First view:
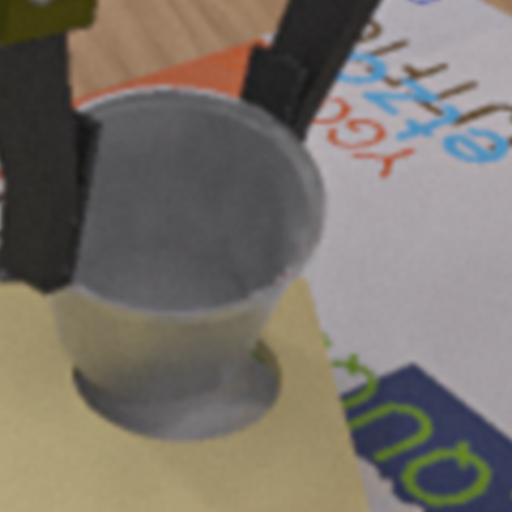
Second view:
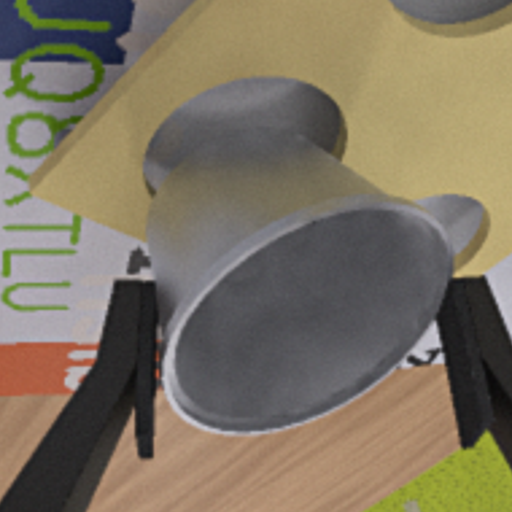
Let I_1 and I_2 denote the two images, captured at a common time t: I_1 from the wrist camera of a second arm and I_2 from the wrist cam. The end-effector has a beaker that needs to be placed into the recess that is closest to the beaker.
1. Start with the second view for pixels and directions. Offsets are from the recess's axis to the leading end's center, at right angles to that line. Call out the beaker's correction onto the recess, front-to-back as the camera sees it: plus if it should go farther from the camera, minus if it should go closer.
-7 mm
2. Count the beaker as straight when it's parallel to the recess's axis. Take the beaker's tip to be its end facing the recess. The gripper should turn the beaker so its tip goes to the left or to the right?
So the tip goes to the right.
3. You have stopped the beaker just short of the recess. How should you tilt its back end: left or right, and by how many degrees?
Left, 11°
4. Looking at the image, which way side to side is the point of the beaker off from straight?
Left
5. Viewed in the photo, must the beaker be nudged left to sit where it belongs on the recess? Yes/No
No
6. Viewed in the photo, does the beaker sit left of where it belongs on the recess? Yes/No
Yes
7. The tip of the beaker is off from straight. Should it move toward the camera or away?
toward
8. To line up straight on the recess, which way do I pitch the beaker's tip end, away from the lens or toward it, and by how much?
Toward the lens, 6°
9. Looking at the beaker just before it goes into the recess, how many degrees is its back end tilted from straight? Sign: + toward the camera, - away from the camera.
+6°
